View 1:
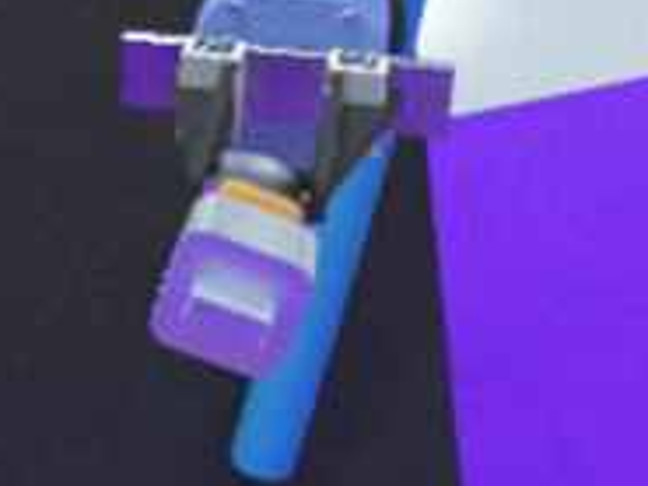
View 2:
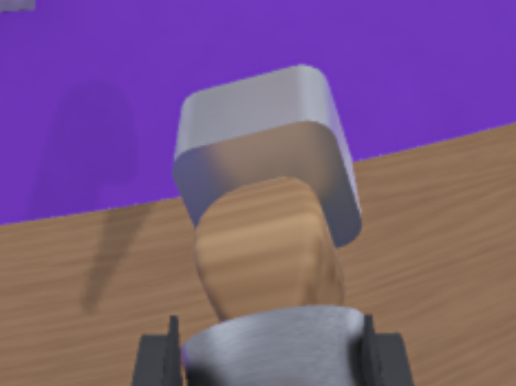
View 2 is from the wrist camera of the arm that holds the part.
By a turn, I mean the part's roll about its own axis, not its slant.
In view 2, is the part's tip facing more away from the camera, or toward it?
away
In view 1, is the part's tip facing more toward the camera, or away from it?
toward
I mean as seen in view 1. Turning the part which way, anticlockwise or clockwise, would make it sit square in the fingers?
anticlockwise
